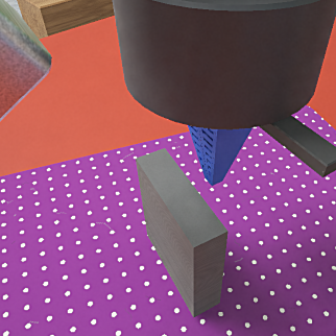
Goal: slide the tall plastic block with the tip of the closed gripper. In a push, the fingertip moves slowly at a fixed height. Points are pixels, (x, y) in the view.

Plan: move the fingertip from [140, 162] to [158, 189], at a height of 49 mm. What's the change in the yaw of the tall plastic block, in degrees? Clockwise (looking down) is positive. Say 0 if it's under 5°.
0
